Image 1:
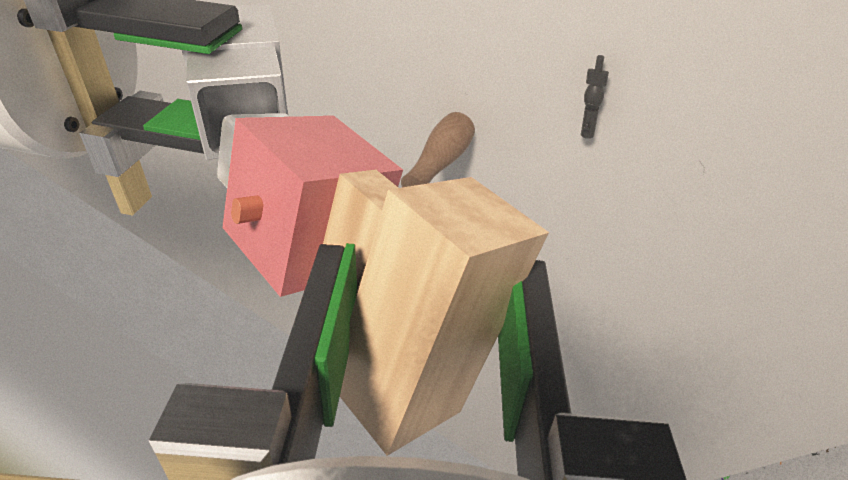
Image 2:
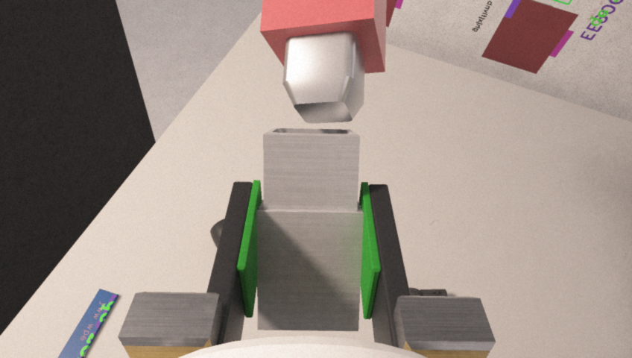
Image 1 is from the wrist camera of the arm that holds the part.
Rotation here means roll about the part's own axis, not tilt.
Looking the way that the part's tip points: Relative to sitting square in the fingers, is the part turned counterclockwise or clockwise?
clockwise
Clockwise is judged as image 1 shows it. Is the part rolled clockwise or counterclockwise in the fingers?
clockwise
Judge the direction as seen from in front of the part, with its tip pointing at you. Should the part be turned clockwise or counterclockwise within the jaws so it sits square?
clockwise
